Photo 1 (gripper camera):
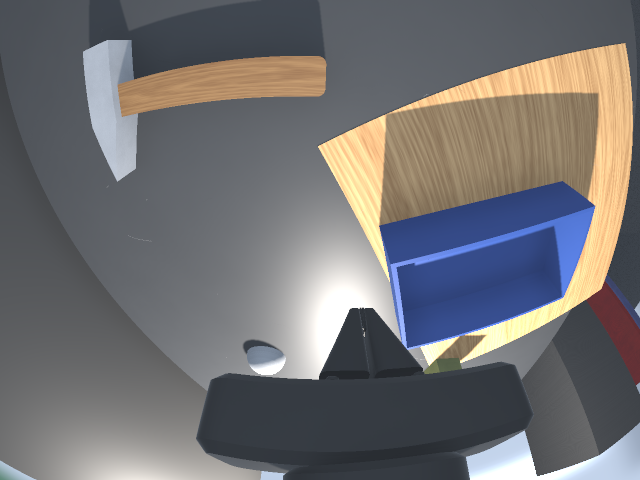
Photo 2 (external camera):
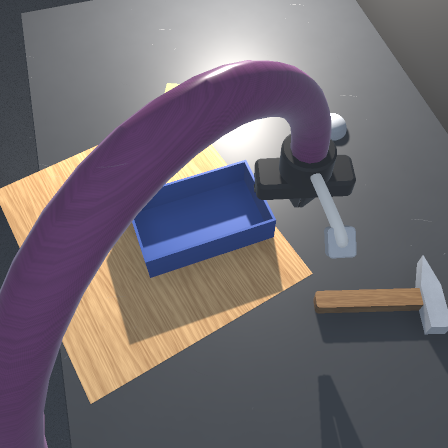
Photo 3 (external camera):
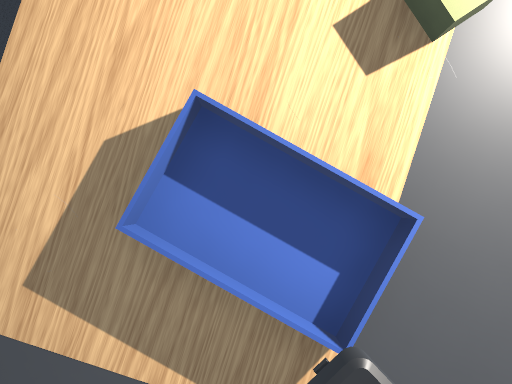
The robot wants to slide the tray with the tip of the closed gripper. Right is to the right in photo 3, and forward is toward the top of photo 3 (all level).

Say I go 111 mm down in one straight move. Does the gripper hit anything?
Yes
